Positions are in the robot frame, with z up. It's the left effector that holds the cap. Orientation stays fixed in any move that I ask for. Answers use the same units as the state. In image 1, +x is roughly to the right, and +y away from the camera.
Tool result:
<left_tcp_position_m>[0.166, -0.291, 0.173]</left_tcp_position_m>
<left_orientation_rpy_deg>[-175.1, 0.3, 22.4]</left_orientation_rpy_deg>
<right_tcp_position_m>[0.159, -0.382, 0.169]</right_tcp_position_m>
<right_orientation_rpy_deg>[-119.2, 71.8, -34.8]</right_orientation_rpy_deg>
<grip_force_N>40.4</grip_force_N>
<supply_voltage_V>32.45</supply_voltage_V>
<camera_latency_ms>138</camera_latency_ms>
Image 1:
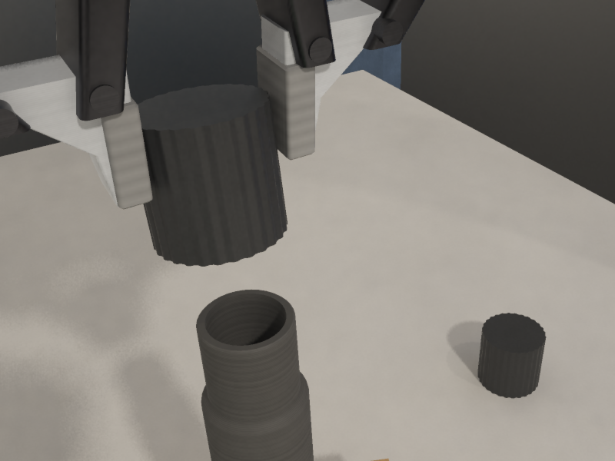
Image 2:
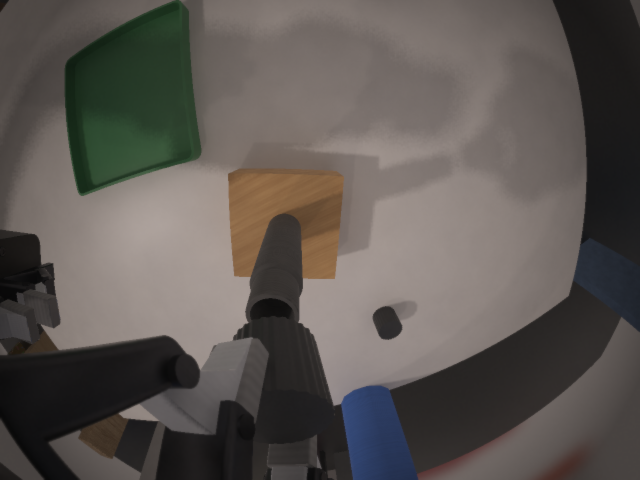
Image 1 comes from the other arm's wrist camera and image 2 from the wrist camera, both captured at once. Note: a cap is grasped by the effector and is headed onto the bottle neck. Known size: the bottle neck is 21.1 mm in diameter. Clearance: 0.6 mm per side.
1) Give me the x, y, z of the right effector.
[0.159, -0.382, 0.169]
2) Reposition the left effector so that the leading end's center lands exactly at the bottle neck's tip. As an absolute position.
[0.169, -0.293, 0.152]
